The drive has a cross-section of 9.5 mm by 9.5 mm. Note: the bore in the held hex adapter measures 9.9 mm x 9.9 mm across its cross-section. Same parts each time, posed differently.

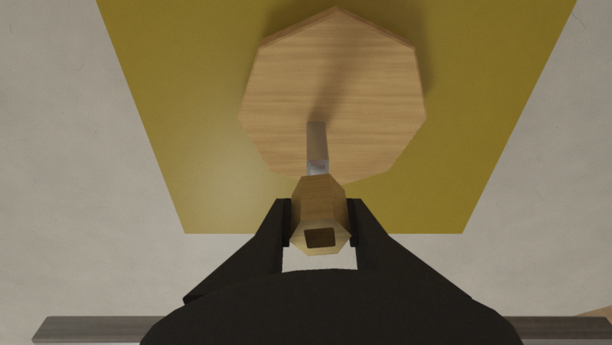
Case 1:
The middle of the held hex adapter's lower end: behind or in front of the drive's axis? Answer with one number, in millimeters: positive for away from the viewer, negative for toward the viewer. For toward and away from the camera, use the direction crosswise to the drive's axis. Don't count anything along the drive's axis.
1.4
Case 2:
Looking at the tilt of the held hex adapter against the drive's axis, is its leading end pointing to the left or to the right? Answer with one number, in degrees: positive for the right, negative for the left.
0
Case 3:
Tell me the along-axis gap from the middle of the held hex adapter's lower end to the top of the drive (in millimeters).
11.5

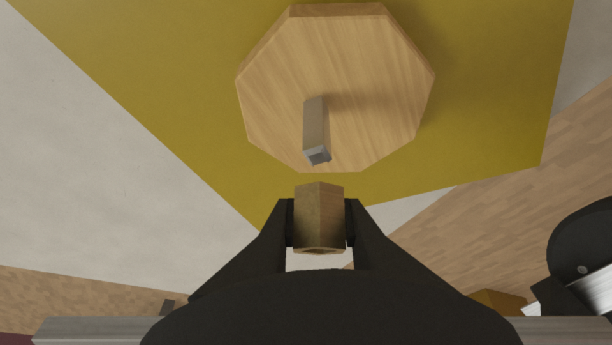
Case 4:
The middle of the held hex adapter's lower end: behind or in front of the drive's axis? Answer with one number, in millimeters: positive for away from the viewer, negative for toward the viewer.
6.3
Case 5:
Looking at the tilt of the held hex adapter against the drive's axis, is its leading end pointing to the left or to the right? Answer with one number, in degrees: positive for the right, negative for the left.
1
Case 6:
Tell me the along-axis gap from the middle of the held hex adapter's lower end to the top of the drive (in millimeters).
10.9

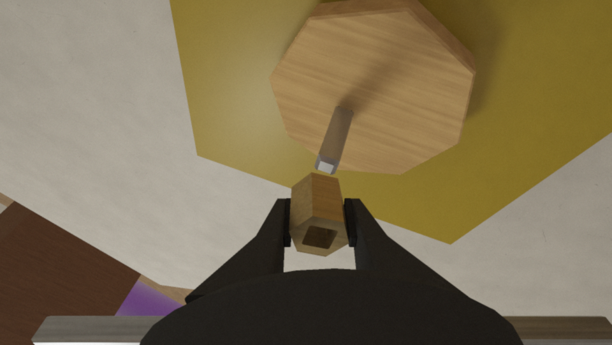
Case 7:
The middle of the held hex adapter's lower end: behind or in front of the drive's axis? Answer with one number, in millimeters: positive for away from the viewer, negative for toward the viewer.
0.2
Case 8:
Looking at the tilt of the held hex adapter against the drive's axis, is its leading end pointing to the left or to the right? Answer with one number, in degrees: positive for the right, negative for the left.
-14
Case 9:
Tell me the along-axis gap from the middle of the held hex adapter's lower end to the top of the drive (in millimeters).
13.2

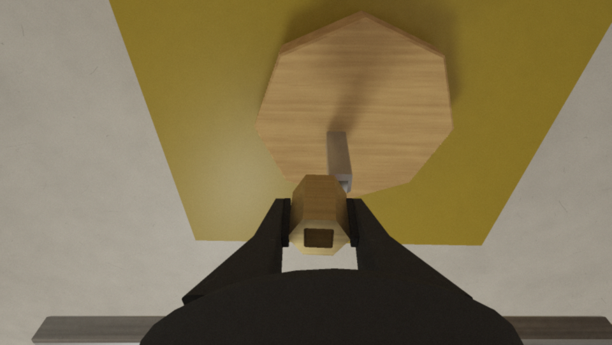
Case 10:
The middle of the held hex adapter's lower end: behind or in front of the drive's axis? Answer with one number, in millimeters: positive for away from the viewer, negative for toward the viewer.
0.0
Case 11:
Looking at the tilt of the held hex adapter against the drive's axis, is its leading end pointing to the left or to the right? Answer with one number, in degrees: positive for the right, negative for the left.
2
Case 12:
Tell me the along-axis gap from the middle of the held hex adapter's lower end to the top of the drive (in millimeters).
2.8

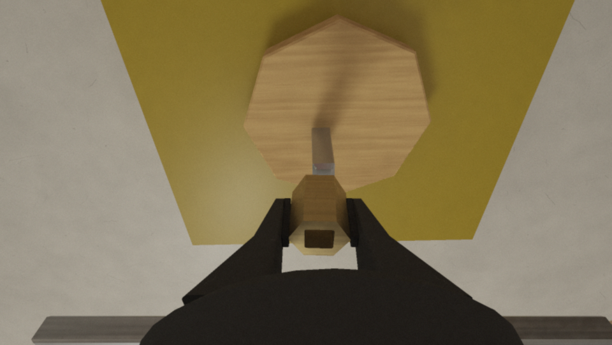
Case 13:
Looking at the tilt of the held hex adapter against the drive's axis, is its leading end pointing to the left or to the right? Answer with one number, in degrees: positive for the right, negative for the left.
2
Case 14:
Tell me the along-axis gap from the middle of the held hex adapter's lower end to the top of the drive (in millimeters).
11.2

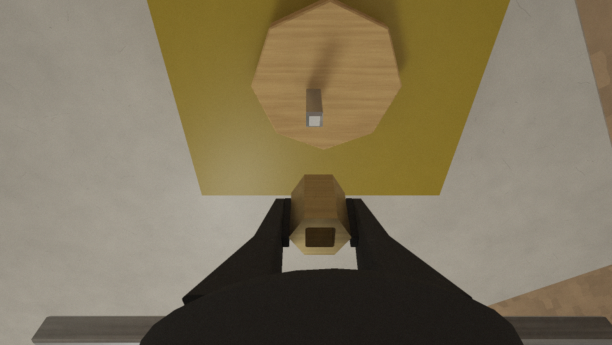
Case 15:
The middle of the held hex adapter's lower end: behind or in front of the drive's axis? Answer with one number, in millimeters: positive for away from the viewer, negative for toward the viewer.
0.0
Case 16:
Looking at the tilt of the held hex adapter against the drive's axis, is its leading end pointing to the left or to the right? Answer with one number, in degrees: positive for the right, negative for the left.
0
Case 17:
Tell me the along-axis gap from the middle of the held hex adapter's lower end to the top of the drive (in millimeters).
59.3
